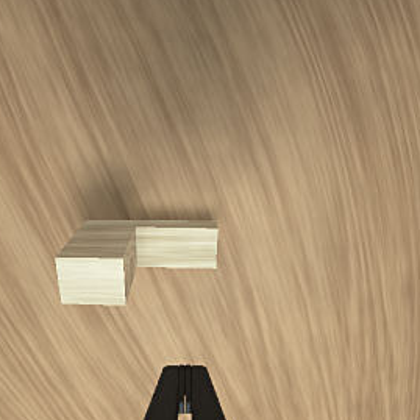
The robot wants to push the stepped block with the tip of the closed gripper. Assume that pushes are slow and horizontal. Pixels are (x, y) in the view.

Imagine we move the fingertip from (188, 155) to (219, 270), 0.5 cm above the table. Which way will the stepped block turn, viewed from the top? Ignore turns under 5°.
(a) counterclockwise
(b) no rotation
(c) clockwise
c
